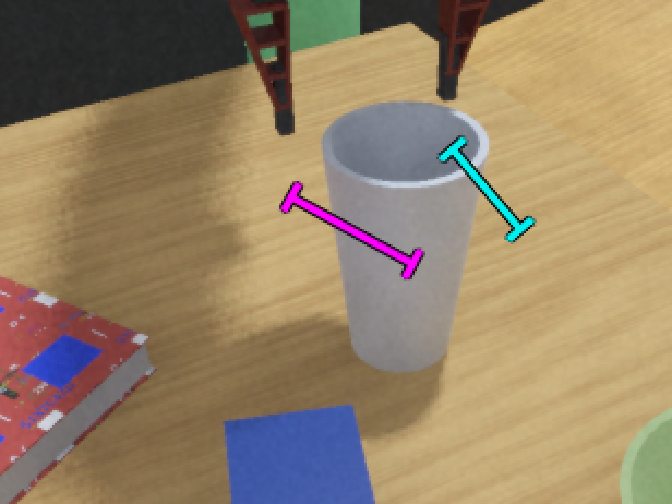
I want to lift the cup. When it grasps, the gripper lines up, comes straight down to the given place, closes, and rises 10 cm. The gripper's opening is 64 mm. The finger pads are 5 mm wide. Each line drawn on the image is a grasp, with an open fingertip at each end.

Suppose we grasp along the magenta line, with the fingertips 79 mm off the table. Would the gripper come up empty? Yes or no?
Yes
